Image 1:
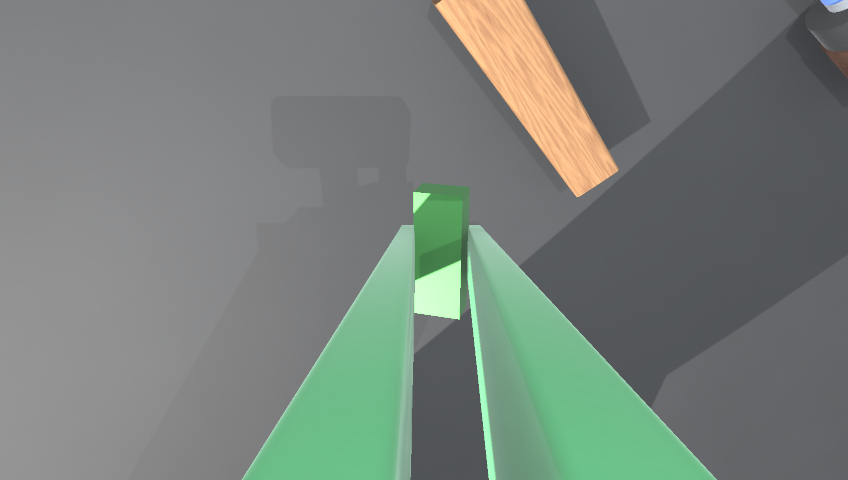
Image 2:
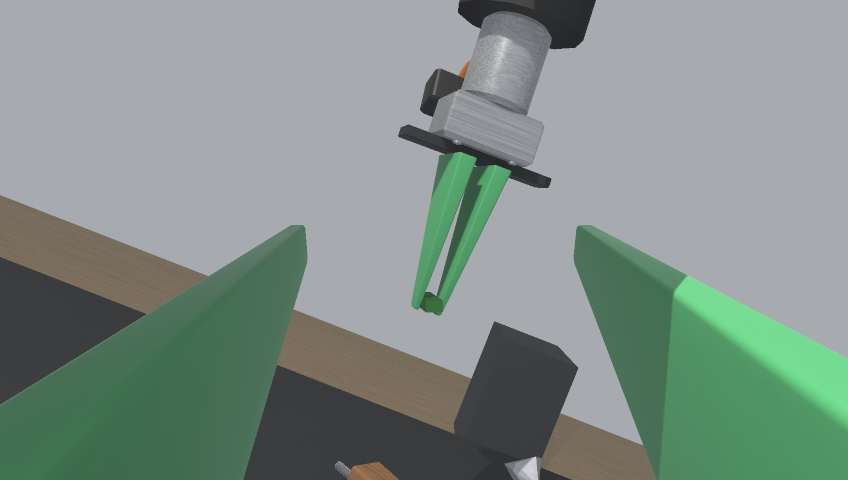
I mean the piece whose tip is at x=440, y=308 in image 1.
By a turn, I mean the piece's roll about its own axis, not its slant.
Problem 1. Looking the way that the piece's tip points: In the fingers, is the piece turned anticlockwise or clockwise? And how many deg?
17 degrees clockwise
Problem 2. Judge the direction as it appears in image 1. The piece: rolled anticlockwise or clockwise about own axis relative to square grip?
clockwise
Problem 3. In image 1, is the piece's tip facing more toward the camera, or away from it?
away
